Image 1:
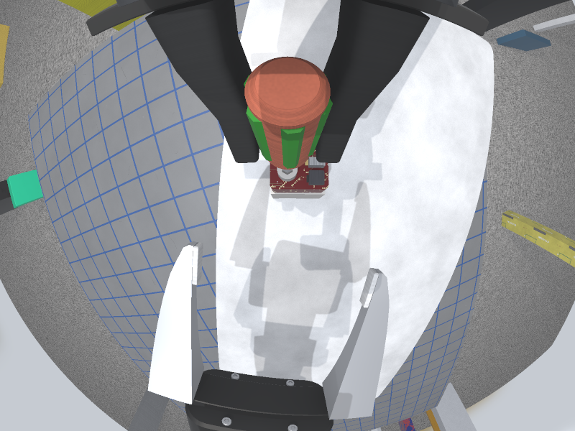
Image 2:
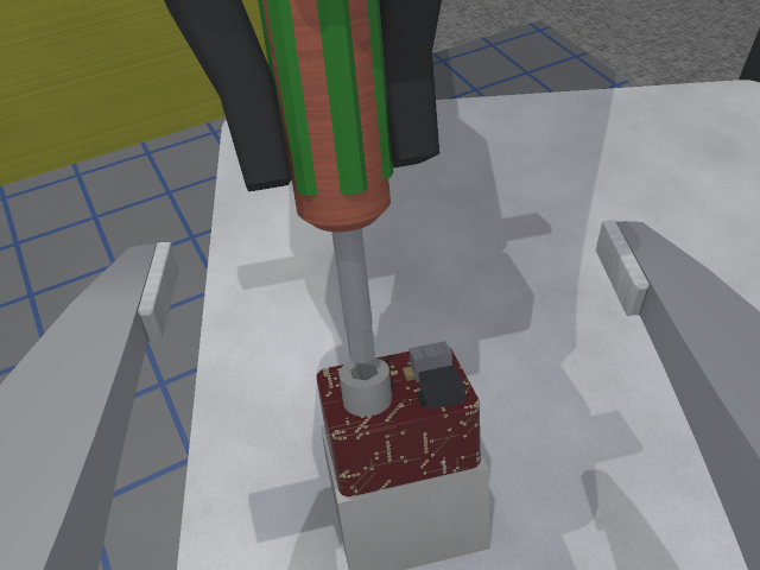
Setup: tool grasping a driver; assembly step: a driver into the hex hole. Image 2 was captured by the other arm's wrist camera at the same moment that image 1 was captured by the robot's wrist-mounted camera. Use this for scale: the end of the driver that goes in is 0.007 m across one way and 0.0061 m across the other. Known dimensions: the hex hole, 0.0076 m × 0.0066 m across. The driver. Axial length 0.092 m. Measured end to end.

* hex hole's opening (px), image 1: [287, 169]
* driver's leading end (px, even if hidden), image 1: [287, 167]
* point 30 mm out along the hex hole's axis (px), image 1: [287, 156]
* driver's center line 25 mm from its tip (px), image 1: [287, 156]
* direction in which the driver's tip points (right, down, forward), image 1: [0.00, 0.02, 1.00]
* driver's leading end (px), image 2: [362, 356]
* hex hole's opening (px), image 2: [364, 371]
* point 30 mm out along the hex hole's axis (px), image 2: [351, 270]
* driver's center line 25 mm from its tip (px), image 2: [351, 271]
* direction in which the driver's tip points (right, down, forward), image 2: [0.09, 0.86, 0.50]
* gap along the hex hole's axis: 4.8 mm
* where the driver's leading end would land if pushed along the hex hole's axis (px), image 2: [364, 372]
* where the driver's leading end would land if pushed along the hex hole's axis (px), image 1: [287, 169]
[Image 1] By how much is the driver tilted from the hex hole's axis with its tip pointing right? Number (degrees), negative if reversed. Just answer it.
0.0
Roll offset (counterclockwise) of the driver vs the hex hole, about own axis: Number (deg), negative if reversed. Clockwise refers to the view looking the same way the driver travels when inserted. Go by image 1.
0.0
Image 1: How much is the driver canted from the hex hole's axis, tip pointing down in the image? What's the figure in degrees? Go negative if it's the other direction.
0.1
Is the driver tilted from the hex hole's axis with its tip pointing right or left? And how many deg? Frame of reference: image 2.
0.0°
